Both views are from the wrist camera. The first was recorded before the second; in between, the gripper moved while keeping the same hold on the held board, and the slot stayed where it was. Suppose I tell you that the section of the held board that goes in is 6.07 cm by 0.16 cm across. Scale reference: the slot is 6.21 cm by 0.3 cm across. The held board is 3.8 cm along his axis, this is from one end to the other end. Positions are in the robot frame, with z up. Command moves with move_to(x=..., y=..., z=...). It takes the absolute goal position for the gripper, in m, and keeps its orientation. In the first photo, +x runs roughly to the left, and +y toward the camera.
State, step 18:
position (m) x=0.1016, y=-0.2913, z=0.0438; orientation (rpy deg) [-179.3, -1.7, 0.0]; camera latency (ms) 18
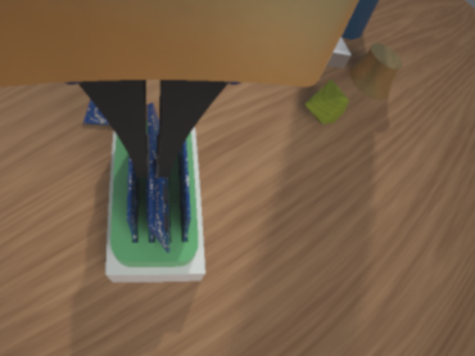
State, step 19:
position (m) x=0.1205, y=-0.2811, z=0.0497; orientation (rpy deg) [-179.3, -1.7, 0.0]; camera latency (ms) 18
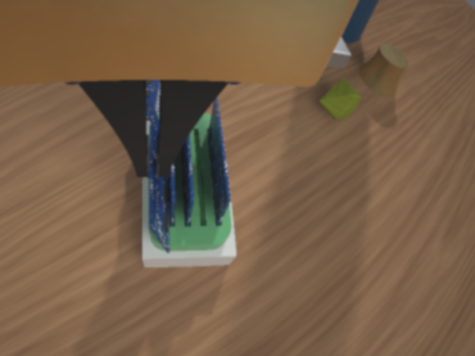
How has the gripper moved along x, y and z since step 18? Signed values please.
x=0.0189, y=0.0102, z=0.0059

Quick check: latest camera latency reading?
18 ms
